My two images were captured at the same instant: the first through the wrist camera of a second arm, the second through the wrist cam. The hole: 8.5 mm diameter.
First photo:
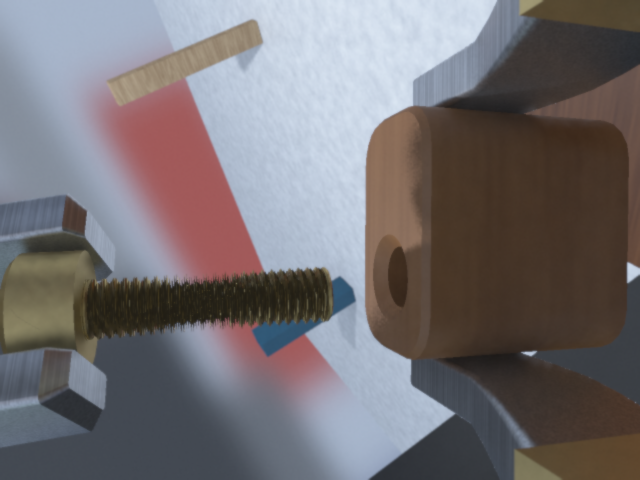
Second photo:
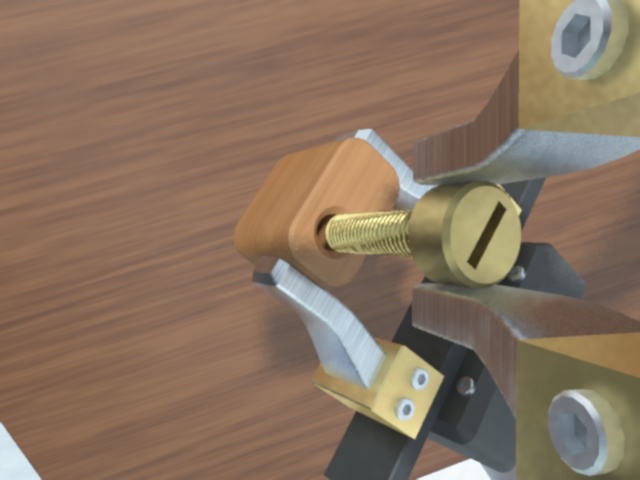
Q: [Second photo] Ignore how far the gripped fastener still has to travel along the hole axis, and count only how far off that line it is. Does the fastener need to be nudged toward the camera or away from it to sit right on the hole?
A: Away from it

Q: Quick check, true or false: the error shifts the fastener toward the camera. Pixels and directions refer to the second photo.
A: True

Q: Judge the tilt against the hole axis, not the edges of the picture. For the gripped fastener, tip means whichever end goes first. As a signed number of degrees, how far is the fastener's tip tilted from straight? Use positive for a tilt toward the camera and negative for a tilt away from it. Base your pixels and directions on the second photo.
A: -4°

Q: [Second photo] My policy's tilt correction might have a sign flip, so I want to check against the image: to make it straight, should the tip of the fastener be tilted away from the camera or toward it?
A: The tip should be tilted toward the camera.
